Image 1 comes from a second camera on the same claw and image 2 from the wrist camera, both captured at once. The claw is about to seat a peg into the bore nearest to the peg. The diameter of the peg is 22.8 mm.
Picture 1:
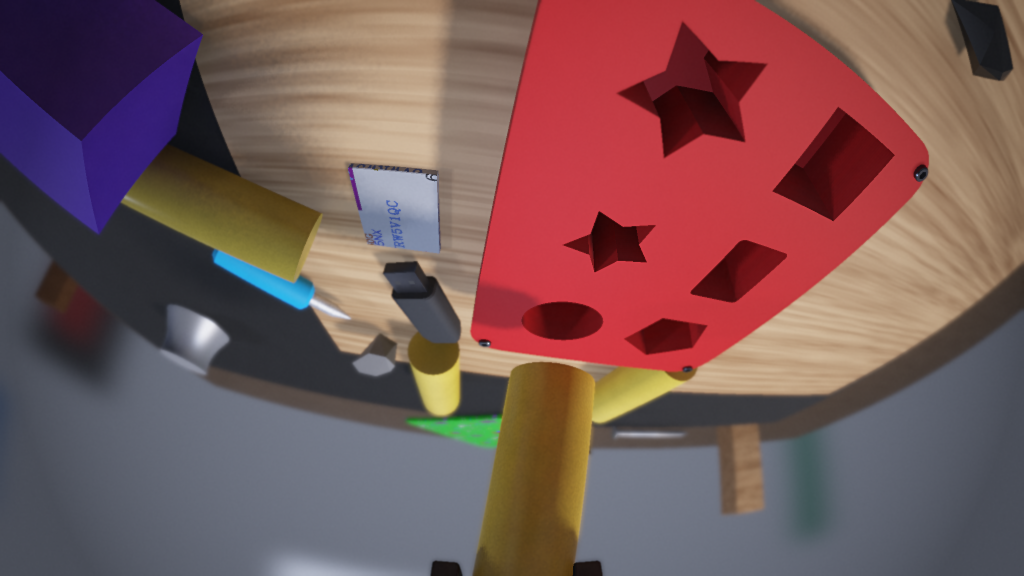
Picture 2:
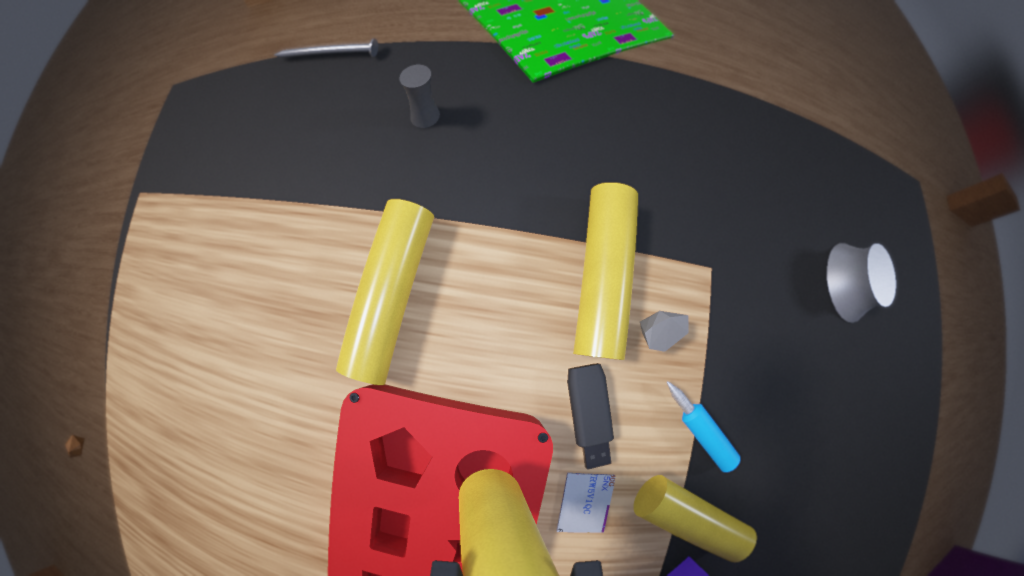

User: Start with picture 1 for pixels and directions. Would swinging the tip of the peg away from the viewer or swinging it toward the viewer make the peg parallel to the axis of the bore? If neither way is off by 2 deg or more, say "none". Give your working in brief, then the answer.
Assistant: If it were straight, the peg would be seen about 71° from end-on
It's seen about 68° from end-on
Its tail end leans 71 - 68 = 3° toward the viewer, so its tip points away from the viewer
So: Toward

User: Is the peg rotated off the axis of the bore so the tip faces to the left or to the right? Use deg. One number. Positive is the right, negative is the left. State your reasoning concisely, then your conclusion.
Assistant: Tip at (552, 380)
30 mm back along its center line: (536, 492)
If it were straight, that would be at (546, 493)
The difference has a component of 10.0 px to the left
At about 4.15 px/mm, that's 10.0 / 4.15 = 2.4 mm
Its tail end leans asin(2.4 / 30) = 5° that way, so its tip points to the right
So: 5

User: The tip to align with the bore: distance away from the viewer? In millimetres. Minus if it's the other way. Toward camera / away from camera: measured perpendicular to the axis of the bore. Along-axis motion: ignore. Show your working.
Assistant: Picture 1: tip at (552, 380), bore at (562, 322)
Picture 2: tip at (490, 496), bore at (483, 477)
Let g be the gap along the axis, d the offset away from picture 1's camera, and s the offset to the right in picture 1
s ≈ -2.4 mm
In picture 1 it looks 15.5 mm out along the axis: 0.88 g + 0.47 d + 0.01 s = 15.5
In picture 2 it looks 7.4 mm out along the axis: 0.35 g - 0.93 d + 0.12 s = 7.4
Solving: g = 18.4 mm, d = -1.4 mm
So: 1.4

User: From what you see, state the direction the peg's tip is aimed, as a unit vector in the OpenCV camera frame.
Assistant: [0.16, -0.80, 0.57]

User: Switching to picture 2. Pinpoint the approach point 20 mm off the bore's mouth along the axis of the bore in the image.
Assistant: (483, 495)

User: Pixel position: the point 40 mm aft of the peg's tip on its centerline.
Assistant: (504, 558)

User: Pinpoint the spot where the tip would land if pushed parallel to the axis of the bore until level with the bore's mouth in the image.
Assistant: (489, 479)

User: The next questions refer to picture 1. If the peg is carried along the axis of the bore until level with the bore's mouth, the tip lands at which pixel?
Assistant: (554, 320)

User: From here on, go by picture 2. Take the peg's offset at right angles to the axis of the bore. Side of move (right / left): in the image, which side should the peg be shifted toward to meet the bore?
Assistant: Left

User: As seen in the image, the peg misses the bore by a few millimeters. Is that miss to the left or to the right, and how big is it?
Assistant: To the right, 2.5 mm

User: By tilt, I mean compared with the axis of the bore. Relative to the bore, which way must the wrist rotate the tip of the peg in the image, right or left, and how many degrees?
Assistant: Right, 5 degrees

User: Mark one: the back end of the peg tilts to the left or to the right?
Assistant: right
